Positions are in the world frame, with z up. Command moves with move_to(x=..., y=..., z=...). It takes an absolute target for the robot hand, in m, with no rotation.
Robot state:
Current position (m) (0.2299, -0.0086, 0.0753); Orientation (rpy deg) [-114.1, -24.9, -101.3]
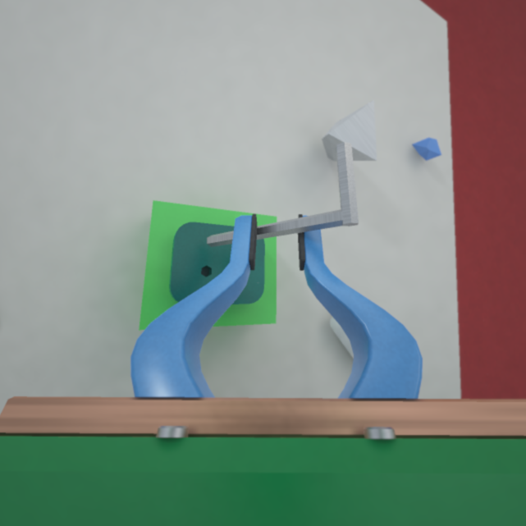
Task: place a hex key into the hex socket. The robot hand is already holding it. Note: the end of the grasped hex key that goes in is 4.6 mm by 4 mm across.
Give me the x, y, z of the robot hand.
(0.2299, -0.0086, 0.0753)
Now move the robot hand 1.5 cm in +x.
move_to(x=0.2449, y=-0.0086, z=0.0753)
